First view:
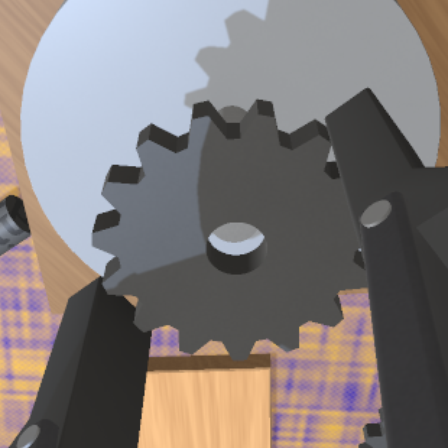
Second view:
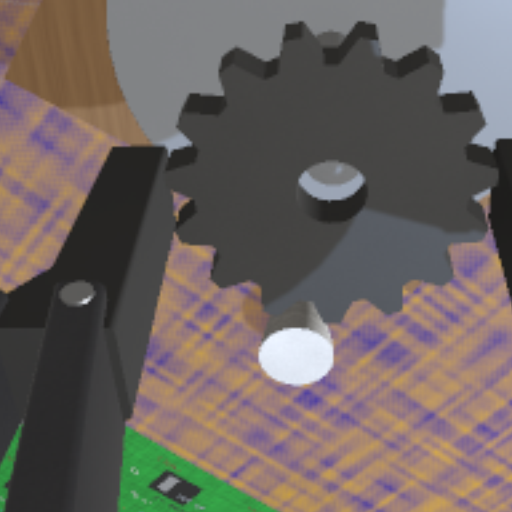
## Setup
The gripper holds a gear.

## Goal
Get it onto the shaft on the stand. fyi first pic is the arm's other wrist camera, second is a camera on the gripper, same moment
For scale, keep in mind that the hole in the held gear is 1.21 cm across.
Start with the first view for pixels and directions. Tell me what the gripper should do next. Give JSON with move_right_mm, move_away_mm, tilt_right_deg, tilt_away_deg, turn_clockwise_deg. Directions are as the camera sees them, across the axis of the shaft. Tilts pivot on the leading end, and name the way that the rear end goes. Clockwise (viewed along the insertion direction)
{"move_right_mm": -0.4, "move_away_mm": 0.2, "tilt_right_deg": 0, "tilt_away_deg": 0, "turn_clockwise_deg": 0}
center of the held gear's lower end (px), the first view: (236, 229)
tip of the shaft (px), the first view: (234, 220)
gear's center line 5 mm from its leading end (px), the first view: (236, 242)
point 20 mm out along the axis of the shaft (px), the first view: (235, 273)
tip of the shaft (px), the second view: (333, 159)
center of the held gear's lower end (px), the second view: (331, 171)
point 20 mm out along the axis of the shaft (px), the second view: (335, 220)
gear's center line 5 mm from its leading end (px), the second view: (331, 185)
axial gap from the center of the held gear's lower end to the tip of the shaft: 0.0041 m
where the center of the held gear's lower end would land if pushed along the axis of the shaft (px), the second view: (331, 159)
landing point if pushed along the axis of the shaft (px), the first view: (235, 219)
